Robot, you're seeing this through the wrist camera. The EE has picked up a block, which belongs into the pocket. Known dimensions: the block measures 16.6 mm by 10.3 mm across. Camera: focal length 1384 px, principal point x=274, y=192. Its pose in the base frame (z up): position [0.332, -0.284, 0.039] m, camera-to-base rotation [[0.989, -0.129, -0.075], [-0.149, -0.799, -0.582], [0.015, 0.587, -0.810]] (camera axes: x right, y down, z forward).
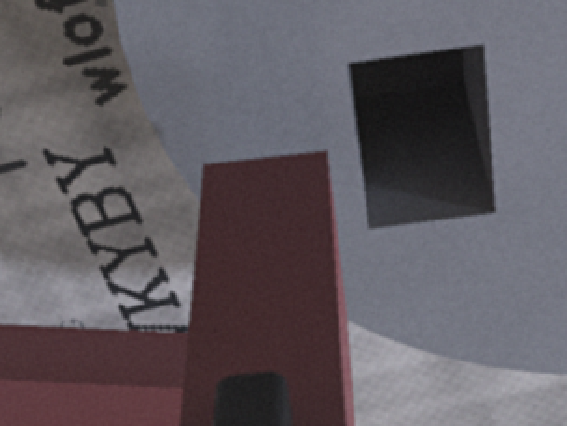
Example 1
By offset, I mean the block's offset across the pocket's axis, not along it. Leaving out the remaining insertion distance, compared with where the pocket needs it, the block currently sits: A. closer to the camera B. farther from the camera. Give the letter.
B
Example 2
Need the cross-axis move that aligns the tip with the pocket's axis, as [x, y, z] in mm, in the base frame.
[13.6, 1.7, 0.0]
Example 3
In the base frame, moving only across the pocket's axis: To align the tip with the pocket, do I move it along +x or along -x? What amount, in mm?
13.6 mm +x
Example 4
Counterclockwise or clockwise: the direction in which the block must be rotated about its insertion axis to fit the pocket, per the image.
counterclockwise
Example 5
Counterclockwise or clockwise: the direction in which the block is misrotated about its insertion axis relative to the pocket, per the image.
clockwise
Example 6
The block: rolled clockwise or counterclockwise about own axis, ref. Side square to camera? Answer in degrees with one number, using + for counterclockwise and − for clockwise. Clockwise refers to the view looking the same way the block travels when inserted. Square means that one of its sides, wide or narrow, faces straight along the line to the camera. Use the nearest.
7
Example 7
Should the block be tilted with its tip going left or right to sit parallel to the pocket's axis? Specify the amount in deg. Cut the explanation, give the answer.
0°
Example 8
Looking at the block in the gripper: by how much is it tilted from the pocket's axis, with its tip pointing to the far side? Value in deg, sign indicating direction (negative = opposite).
6
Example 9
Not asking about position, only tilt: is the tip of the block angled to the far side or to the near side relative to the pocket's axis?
far side
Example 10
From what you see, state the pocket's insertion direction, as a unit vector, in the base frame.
[0.00, 0.00, -1.00]
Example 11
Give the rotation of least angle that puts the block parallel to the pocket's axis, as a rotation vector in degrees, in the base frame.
[6, 0, 0]
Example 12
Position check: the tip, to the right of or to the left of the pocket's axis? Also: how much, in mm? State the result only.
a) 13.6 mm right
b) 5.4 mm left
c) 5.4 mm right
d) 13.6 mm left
d
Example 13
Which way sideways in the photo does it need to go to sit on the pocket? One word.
right
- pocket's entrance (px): x=423, y=140
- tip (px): x=277, y=241
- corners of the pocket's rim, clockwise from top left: x=345, y=62, x=484, y=43, x=496, y=213, x=368, y=229
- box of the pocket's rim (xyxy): [345, 43, 496, 229]
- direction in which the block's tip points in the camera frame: [0.00, -0.51, 0.86]
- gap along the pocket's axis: 9.6 mm
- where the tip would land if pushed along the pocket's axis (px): x=275, y=175
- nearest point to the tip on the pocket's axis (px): x=435, y=204
